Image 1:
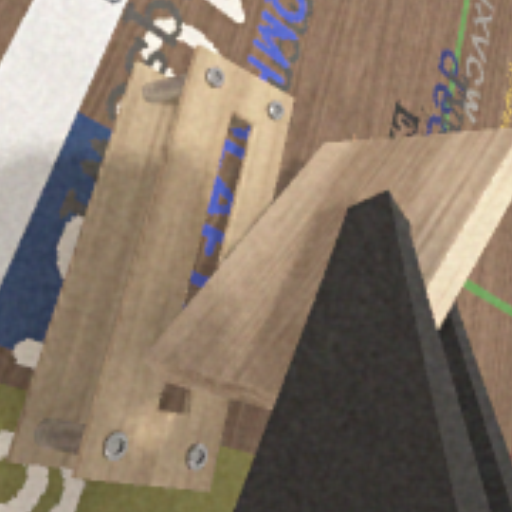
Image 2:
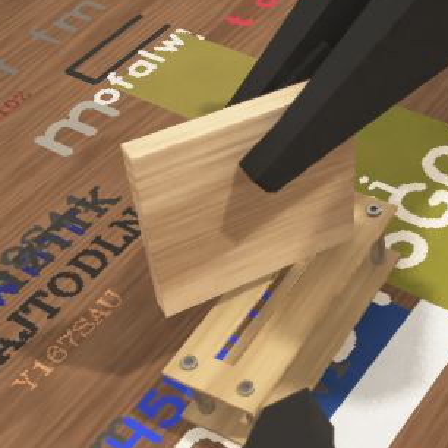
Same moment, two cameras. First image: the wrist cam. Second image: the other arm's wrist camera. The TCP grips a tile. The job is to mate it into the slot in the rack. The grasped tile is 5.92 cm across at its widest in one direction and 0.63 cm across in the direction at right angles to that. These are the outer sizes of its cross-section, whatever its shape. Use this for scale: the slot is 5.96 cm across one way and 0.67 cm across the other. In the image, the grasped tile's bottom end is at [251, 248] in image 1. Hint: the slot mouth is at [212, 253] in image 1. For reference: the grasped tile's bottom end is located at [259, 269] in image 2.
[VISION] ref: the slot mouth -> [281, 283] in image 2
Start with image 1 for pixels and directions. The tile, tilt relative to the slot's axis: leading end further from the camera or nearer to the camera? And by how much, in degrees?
5 degrees further
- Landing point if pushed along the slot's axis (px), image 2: [262, 282]
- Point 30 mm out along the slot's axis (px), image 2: [264, 210]
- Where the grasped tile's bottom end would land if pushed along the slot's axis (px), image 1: [232, 249]
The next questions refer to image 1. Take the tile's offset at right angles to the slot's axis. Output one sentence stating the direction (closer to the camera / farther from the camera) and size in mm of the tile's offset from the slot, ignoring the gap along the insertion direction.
The tile is 5.4 mm farther from the camera.
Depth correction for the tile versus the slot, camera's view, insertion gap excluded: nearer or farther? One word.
nearer
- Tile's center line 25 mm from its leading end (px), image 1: [334, 253]
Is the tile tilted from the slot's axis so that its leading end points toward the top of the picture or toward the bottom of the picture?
Up
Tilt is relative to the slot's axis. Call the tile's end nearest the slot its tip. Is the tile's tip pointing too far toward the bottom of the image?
No
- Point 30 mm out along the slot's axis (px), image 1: [319, 248]
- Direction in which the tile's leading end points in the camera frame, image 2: [-0.02, 0.67, 0.74]
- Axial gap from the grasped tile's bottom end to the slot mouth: 5.9 mm
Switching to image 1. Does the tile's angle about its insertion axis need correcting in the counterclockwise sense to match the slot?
Yes.
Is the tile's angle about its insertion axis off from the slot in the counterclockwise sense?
No.
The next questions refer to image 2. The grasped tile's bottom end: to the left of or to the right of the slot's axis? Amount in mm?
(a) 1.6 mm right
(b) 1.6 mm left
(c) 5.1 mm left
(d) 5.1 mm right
c
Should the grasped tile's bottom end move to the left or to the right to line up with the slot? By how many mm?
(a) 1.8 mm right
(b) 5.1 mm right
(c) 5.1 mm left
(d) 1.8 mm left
b
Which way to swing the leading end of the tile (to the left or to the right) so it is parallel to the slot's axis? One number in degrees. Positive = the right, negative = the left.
+6
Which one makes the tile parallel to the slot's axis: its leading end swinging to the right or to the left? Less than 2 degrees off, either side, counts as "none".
Right
